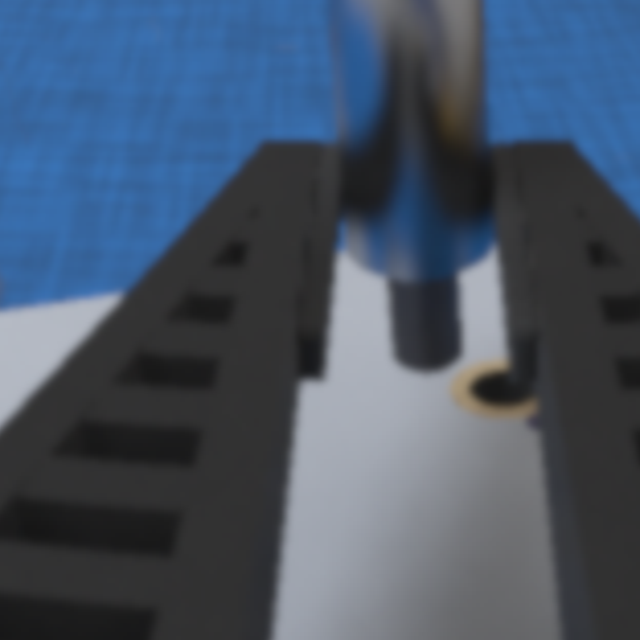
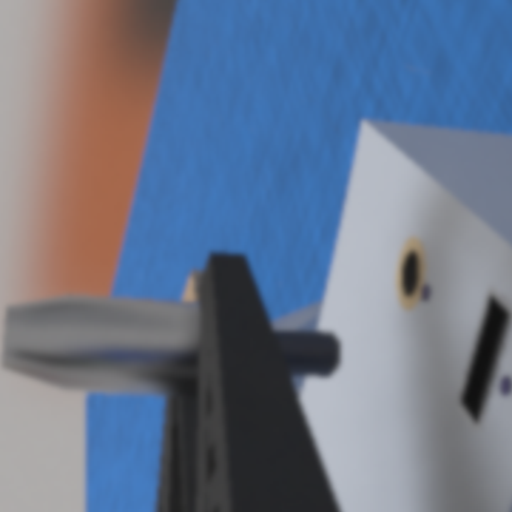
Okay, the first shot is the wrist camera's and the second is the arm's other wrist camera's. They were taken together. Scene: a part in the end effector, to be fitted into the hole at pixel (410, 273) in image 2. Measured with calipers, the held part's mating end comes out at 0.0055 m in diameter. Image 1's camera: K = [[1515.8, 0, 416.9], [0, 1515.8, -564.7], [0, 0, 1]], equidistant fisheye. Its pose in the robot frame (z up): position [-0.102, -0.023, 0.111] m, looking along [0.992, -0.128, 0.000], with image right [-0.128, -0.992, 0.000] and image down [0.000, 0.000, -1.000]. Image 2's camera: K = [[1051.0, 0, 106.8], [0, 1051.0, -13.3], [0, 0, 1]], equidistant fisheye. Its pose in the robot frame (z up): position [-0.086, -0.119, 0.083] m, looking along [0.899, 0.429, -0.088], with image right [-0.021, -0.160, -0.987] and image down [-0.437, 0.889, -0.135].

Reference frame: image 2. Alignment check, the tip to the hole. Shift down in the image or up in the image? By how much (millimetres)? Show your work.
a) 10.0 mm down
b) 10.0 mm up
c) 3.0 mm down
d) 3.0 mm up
Tip at (337, 354), hole at (410, 273)
Gap along the axis ≈ 8.6 mm
Pushed straight in, it lands at (405, 357)
Its miss has a component of 83.9 px down in the image
Scale that way ≈ 8.38 px/mm
Offset = 83.9 / 8.38 = 10.0 mm
Answer: b
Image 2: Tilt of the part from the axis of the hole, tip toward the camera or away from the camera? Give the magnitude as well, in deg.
3° toward
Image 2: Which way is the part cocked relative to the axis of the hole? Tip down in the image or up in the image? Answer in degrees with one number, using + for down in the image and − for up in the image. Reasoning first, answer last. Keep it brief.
Tip at (337, 354)
30 mm back along its center line: (76, 342)
If it were straight, that would be at (78, 334)
The difference has a component of 8.9 px down in the image
At about 8.88 px/mm, that's 8.9 / 8.88 = 1.0 mm
Its rear end leans asin(1.0 / 30) = 2° that way, so its tip points up in the image
Answer: -2
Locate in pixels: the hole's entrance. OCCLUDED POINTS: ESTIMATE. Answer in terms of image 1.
(503, 388)
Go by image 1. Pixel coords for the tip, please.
(428, 360)
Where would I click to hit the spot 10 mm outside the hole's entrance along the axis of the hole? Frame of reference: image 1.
(506, 292)
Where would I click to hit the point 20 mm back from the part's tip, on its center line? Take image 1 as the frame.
(413, 137)
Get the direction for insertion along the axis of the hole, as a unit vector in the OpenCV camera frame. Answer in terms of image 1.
[0.00, 1.00, 0.00]
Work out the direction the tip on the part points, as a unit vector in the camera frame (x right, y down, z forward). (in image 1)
[0.06, 1.00, 0.00]
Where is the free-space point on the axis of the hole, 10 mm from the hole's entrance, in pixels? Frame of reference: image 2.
(332, 268)
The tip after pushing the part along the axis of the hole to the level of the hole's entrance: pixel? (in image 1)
(428, 444)
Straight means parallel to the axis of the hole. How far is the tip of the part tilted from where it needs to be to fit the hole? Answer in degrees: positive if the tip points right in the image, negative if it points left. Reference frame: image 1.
+3°
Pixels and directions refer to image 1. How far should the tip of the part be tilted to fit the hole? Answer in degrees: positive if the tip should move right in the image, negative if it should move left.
-3°
